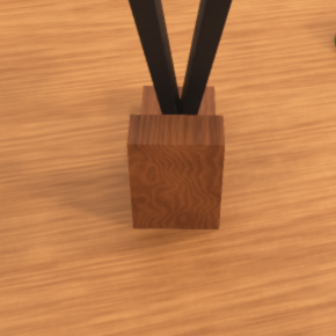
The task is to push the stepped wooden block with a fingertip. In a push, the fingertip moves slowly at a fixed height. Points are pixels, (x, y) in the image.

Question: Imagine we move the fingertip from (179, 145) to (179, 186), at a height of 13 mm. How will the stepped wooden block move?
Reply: It slides along with almost no turn.
